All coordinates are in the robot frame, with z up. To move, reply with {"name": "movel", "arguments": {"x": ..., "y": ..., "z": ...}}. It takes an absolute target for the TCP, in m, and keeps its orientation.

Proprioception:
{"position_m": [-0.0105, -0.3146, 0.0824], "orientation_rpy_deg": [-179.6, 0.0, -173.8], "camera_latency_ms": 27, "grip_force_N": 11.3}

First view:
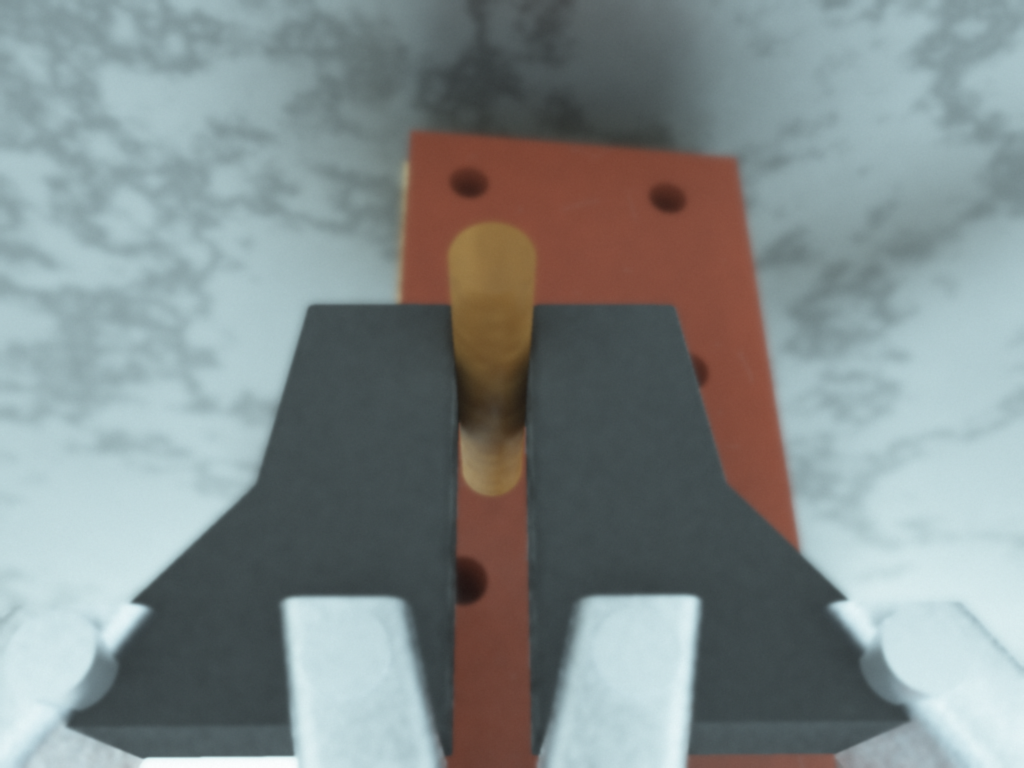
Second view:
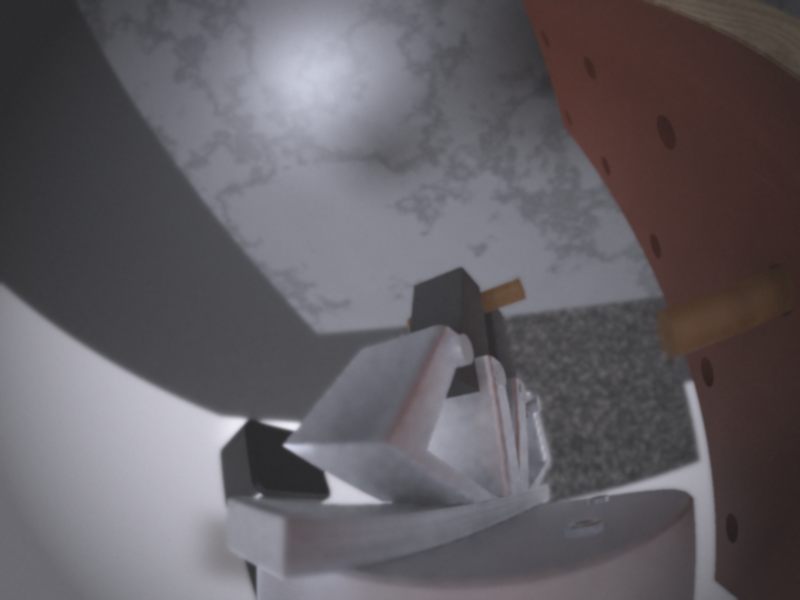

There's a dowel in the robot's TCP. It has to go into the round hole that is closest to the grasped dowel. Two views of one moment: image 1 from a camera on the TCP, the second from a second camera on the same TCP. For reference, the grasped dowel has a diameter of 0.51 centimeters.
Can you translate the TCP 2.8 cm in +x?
{"name": "movel", "arguments": {"x": 0.0175, "y": -0.3146, "z": 0.0824}}
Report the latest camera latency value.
27 ms
